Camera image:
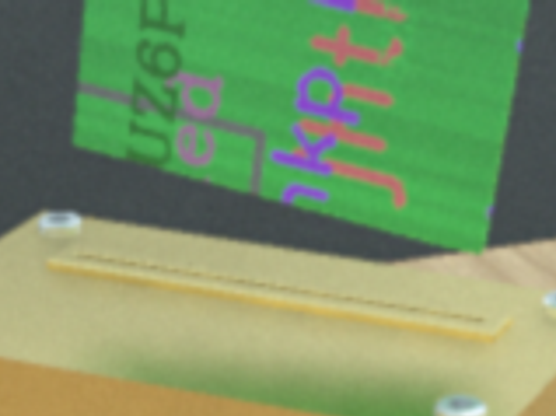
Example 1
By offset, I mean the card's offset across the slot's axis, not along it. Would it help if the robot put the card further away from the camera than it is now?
No
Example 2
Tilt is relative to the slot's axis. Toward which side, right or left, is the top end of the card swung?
right
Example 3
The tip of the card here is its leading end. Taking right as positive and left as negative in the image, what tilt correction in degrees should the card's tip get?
8°
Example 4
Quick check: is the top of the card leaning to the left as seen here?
No.
